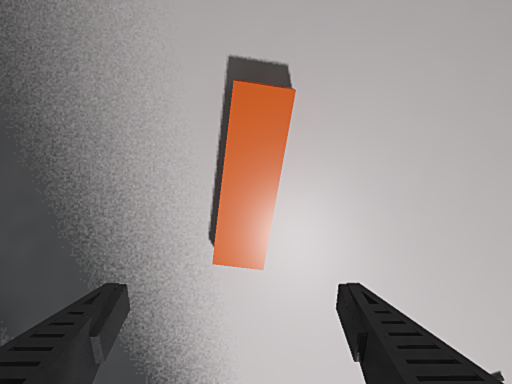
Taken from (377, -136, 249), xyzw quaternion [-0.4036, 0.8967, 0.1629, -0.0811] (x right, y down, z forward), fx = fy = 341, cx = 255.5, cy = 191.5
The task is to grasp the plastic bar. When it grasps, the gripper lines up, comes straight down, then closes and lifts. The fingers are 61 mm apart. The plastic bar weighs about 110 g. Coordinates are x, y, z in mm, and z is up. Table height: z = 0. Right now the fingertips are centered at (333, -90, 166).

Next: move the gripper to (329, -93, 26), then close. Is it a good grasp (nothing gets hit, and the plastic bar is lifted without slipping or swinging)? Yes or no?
No

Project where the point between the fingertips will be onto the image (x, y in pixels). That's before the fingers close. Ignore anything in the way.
(250, 163)

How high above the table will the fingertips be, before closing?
26 mm
